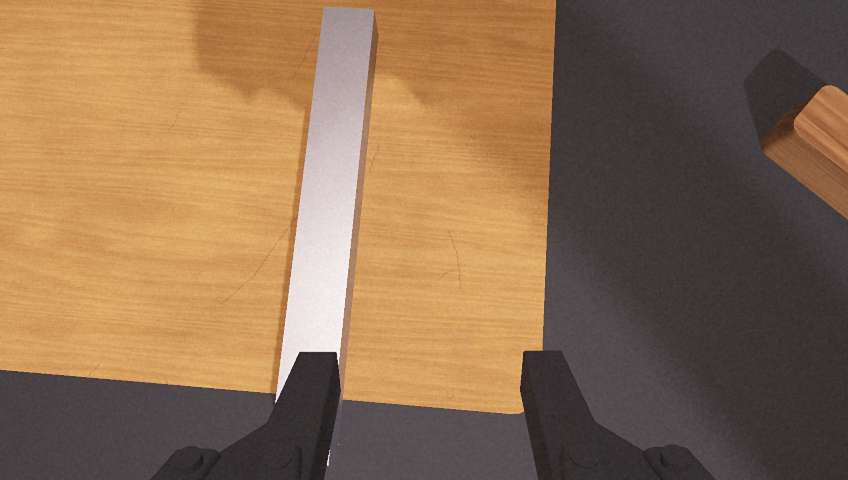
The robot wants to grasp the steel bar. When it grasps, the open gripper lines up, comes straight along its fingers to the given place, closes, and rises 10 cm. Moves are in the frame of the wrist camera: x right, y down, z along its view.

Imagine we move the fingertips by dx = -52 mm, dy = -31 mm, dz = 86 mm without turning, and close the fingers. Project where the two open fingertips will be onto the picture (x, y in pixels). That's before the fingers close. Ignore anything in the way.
(232, 235) and (340, 234)

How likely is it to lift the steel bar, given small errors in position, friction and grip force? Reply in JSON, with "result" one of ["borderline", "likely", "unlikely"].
{"result": "unlikely"}
